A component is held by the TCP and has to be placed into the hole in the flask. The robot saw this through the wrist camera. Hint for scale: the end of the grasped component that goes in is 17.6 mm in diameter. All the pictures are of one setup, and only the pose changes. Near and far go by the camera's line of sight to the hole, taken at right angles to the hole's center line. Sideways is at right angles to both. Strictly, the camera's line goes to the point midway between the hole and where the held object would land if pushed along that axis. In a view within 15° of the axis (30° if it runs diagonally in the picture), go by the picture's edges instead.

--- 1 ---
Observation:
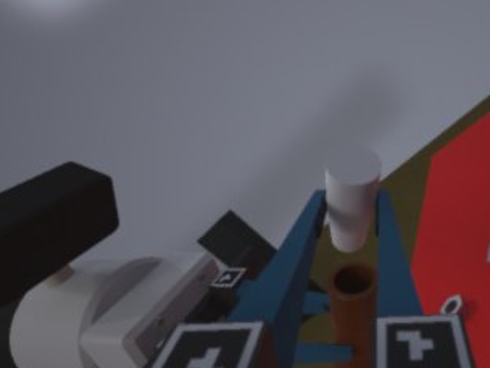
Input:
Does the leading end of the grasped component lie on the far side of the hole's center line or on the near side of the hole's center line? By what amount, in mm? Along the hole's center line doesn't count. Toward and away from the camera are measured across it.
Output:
Near side, 4.5 mm

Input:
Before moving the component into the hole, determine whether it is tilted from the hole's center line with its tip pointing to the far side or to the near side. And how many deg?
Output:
Far side, 18°

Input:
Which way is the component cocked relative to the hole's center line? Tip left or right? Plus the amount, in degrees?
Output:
Left, 5°

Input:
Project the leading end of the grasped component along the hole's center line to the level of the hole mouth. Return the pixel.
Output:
[352, 286]

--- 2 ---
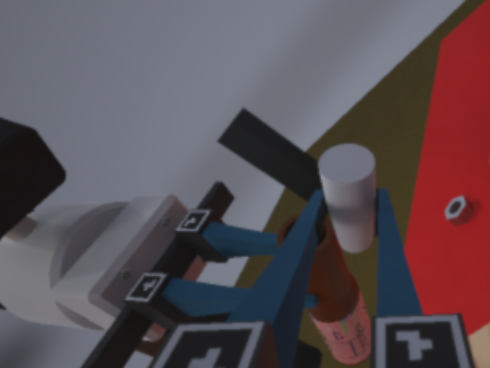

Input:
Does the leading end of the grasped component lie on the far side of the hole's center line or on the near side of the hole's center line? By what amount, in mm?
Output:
Near side, 12.5 mm

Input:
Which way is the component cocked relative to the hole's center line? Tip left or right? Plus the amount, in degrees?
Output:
Left, 5°

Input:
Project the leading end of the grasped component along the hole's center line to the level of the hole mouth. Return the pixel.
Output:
[355, 239]

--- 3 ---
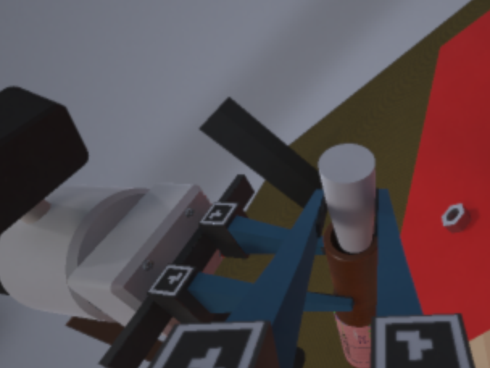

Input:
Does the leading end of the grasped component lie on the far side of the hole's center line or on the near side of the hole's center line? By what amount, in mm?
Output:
Near side, 1.8 mm

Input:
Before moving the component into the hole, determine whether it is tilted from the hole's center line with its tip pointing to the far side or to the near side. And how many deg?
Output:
0°

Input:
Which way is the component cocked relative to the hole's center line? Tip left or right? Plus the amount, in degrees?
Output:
0°

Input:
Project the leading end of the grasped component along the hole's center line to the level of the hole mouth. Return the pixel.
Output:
[355, 238]

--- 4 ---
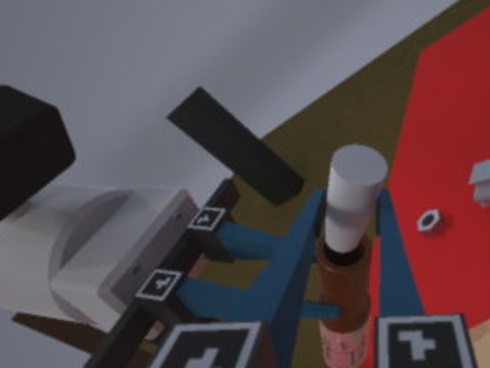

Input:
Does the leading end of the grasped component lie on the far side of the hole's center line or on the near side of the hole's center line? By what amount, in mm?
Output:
Near side, 2.3 mm

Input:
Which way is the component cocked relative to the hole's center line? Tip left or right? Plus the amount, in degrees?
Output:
Left, 8°

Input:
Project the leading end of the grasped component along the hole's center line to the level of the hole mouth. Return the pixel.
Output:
[342, 252]

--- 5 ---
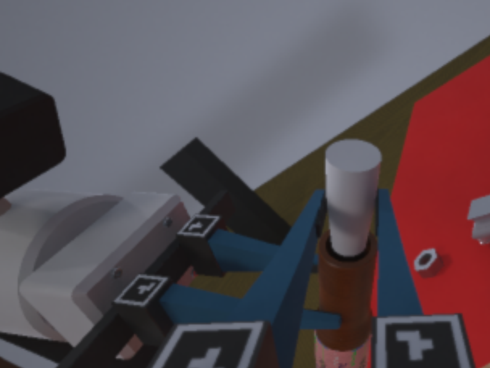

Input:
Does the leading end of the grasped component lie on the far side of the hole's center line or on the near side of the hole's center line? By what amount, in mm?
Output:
Far side, 0.2 mm

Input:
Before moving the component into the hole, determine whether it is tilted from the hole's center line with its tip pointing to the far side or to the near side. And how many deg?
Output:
0°

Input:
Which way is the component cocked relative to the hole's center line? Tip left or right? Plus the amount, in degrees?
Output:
0°

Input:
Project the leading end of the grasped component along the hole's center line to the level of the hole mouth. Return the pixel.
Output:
[348, 244]

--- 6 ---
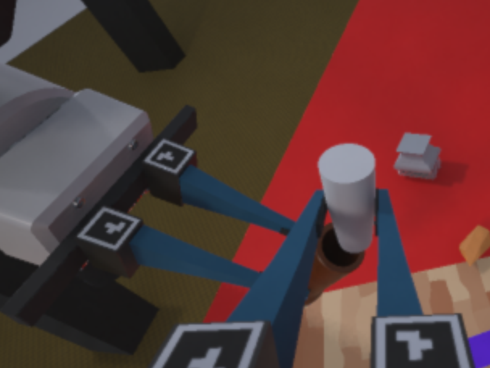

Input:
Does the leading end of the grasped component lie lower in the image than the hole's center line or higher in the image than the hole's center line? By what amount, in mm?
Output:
Lower, 1.7 mm

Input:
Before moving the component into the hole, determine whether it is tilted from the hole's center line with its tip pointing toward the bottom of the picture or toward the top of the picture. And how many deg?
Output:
Down, 12°

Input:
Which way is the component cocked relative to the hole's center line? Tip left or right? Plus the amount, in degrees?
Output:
Right, 29°

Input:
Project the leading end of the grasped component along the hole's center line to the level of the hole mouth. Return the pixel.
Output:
[341, 250]

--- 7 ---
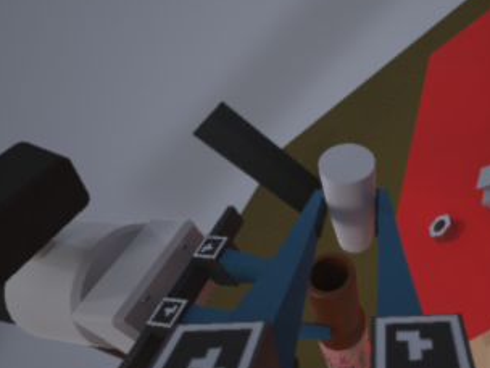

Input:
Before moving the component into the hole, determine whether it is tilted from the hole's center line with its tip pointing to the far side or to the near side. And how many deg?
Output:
0°

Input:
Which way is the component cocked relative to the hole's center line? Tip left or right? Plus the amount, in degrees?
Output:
0°

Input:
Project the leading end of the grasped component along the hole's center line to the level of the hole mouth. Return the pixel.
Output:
[359, 273]

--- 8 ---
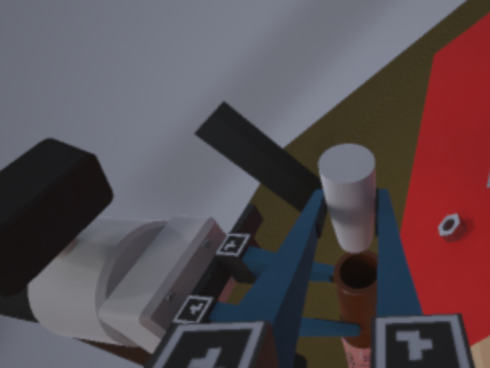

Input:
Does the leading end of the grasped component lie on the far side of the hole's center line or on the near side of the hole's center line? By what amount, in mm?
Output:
0.0 mm

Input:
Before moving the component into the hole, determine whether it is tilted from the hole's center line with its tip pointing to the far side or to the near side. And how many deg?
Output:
0°

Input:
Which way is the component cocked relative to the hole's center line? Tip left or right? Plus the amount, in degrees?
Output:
0°

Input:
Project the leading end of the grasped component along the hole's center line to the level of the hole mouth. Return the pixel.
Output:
[359, 270]
